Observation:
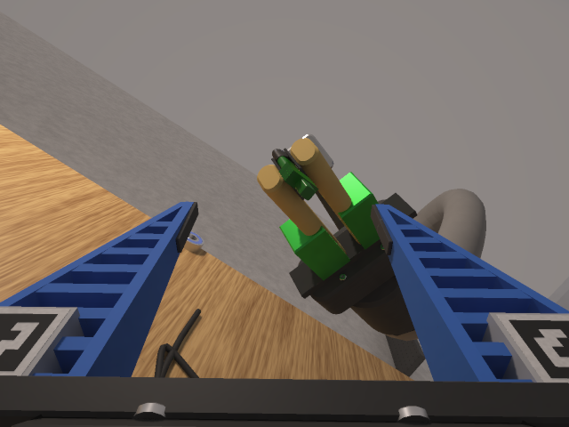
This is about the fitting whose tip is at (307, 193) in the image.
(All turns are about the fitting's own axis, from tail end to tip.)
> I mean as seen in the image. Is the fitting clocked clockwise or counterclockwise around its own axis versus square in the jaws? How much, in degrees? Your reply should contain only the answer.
14° counterclockwise
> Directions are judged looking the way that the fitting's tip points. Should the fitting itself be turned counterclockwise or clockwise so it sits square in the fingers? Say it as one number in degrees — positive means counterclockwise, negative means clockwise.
14
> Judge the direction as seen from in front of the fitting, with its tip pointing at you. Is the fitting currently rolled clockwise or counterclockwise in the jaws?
counterclockwise
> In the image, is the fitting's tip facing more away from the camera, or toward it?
toward
